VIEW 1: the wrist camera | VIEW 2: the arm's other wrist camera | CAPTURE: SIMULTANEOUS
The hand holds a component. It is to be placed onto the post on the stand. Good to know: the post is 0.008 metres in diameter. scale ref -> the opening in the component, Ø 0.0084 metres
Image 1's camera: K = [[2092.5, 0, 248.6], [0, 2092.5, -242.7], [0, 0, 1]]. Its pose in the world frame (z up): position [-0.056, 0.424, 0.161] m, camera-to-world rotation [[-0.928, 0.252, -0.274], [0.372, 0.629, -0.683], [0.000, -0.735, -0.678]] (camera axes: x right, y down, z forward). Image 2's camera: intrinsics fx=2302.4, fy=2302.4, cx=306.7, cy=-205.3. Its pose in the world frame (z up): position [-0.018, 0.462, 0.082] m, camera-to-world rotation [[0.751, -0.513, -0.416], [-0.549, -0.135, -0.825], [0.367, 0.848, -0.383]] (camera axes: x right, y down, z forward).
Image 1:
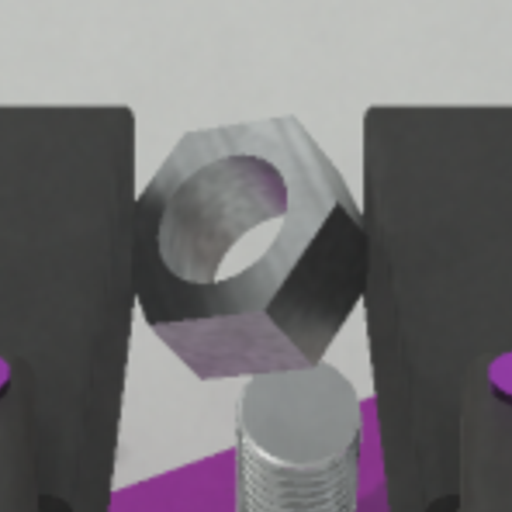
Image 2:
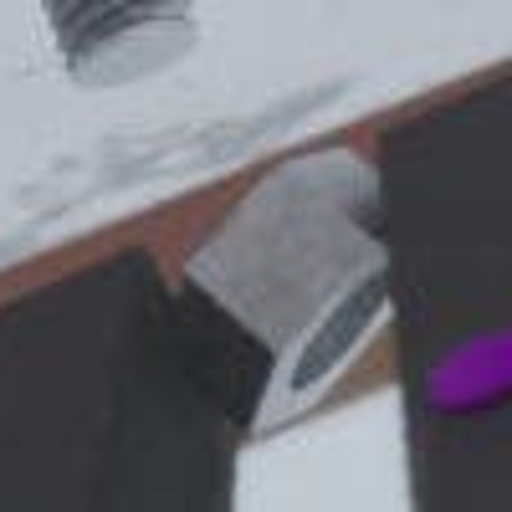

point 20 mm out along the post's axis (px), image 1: [305, 222]
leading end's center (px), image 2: [249, 246]
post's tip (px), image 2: [138, 58]

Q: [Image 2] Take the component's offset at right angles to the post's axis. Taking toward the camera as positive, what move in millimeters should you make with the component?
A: 1.7 mm

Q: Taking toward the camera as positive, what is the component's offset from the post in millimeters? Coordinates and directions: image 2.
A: -1.7 mm
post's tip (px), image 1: [299, 409]
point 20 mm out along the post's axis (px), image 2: [270, 405]

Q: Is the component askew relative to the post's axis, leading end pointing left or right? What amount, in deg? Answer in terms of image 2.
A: left, 26.4°

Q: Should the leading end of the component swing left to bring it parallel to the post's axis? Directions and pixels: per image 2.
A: no
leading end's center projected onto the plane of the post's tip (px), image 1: [273, 380]
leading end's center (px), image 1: [274, 277]
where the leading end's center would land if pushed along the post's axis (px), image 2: [174, 54]

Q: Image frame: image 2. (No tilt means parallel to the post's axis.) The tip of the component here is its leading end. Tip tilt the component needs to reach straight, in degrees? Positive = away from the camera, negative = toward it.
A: -5.7°

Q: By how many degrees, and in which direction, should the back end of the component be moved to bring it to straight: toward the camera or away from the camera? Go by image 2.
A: 5.7°, away from the camera
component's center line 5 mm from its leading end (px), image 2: [318, 306]
